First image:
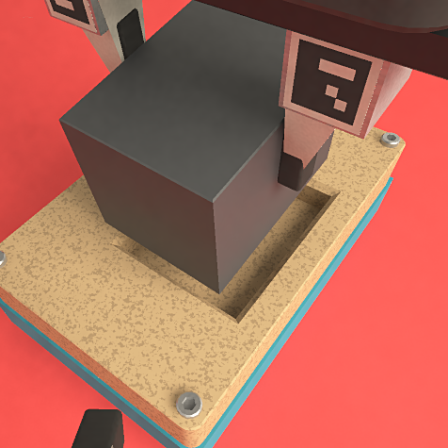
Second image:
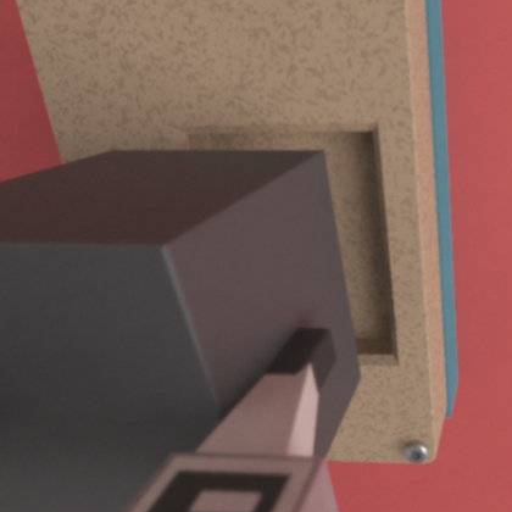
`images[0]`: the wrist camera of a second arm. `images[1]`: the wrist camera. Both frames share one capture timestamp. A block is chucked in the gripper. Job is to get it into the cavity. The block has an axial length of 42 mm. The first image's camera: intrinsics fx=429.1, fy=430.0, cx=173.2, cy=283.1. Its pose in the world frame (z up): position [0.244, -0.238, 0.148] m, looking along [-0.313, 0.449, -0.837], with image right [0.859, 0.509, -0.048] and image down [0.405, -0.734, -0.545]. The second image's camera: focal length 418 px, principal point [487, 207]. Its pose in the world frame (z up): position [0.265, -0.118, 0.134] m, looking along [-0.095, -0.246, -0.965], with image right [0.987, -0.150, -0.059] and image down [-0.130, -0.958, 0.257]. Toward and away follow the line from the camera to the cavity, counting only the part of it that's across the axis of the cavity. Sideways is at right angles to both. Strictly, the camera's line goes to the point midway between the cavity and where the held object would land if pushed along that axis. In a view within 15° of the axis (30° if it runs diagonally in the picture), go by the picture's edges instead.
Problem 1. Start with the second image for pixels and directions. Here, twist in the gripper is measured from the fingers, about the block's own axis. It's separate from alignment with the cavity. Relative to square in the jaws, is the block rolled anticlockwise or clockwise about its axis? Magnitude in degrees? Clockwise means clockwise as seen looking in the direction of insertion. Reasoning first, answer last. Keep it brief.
Across its leading end, its midline runs from [218, 149] to [276, 373]
Square in the fingers, that would run from [216, 149] to [278, 373]
So it's rolled about 1° clockwise
So: Clockwise, 1 deg
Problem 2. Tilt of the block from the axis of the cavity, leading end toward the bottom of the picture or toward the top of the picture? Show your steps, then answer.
Leading end at [250, 274]
30 mm back along its center line: [143, 371]
If it were straight, that would be at [137, 351]
The difference has a component of 20.2 px toward the bottom of the picture
At about 6.38 px/mm, that's 20.2 / 6.38 = 3.2 mm
Its tail end leans asin(3.2 / 30) = 6° that way, so its leading end points toward the top of the picture
So: Up
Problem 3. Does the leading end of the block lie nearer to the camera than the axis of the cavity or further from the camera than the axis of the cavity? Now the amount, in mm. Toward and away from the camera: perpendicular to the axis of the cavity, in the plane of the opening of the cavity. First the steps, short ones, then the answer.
The second image: leading end at [250, 274], cavity at [292, 253]
The first image: leading end at [216, 191], cavity at [228, 216]
Let g be the gap along the axis, d the offset away from the second image's camera, and s the offset downward in the second image
s ≈ -1.6 mm
In the second image it looks 9.4 mm out along the axis: 0.57 g + 0.82 d + 0.01 s = 9.4
In the first image it looks -4.5 mm across the axis (right is positive): -1.0 d + 0.05 s = -4.5
Solving: g = 10.2 mm, d = 4.4 mm
So: Further, 4.4 mm
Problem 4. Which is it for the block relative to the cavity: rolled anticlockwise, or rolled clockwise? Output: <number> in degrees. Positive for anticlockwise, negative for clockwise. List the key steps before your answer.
Across its leading end, its midline runs from [218, 149] to [276, 373]
Matched to the cavity, that would run from [216, 149] to [278, 373]
So it's rolled about 1° clockwise
So: -1
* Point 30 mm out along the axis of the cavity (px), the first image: [235, 143]
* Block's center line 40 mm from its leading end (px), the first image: [210, 81]
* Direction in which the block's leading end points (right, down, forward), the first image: [0.13, 0.46, 0.88]
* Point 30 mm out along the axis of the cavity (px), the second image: [207, 313]
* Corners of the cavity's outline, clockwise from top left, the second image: [180, 134], [370, 131], [391, 359], [226, 356]
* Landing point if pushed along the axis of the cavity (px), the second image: [275, 257]
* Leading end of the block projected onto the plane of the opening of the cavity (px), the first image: [215, 212]
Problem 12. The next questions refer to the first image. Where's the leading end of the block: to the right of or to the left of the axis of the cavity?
Left
